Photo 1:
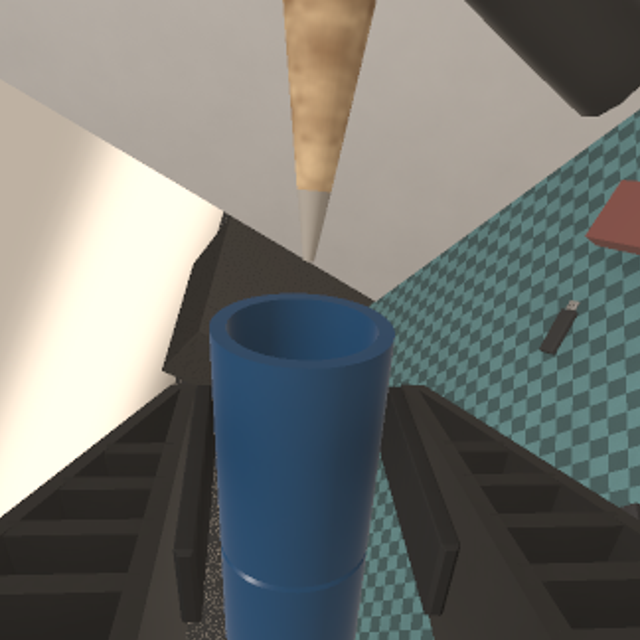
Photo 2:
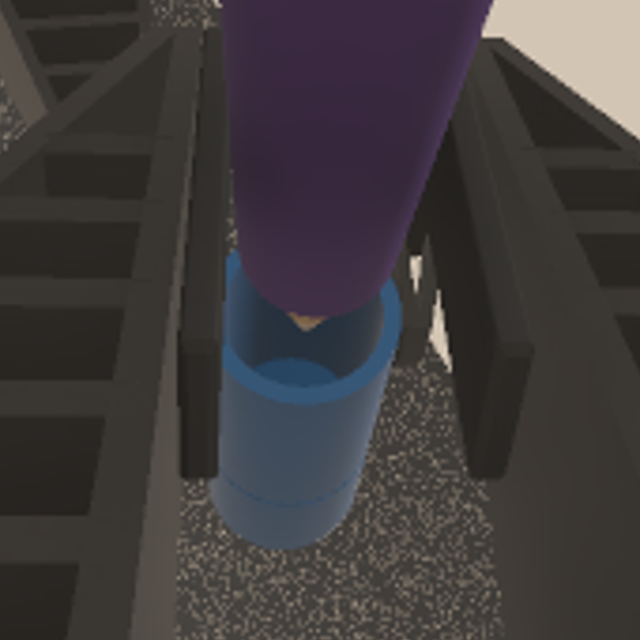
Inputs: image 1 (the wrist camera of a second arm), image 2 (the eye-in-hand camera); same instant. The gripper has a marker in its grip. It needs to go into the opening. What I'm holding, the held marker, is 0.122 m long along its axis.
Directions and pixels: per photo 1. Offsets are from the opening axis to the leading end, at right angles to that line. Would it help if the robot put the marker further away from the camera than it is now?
No
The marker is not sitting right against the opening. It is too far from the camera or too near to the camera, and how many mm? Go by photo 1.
Too far from the camera, by 4.8 mm.
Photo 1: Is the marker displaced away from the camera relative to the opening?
Yes
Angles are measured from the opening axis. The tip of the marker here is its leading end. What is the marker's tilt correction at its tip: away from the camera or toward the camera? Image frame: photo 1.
The tip needs 13° away from the camera.
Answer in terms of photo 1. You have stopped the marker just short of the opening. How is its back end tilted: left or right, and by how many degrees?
Right, 2°
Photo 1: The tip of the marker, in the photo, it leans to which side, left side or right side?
left
